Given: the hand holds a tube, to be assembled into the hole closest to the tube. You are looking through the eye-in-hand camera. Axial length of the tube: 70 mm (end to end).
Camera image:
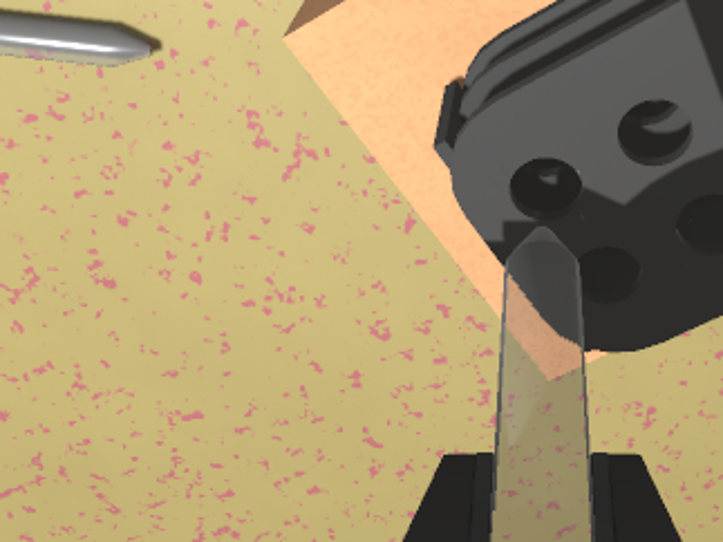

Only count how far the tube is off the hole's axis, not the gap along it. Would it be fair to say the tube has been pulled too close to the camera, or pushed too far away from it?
pushed
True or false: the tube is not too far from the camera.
False
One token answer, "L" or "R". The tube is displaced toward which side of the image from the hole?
L
